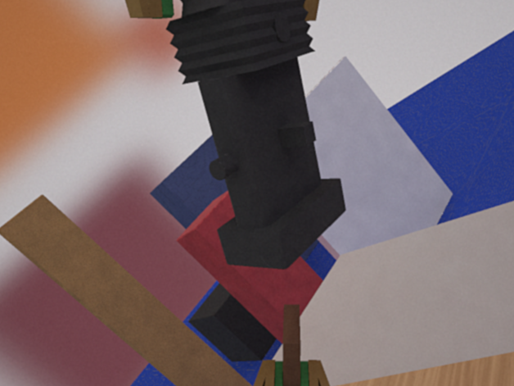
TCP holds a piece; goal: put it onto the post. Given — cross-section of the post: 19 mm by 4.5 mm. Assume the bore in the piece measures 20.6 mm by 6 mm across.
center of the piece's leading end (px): (290, 235)
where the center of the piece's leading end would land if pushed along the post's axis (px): (290, 333)
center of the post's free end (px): (291, 322)

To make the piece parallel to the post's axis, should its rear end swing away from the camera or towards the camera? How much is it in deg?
away, 1°

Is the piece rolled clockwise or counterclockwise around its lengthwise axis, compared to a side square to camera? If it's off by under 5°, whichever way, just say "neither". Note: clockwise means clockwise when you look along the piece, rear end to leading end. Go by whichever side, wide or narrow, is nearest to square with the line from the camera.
clockwise

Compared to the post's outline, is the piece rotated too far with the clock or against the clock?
with

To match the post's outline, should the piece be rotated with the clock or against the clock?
against
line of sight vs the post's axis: 57°

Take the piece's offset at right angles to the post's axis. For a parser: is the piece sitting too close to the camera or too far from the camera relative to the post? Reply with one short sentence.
It is too close to the camera.

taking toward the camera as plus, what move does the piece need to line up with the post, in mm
-5.2 mm
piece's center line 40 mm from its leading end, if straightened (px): (290, 51)

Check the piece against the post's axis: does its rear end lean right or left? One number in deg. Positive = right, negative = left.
-12
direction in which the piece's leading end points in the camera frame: [0.21, 0.89, 0.40]
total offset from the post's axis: 5.2 mm
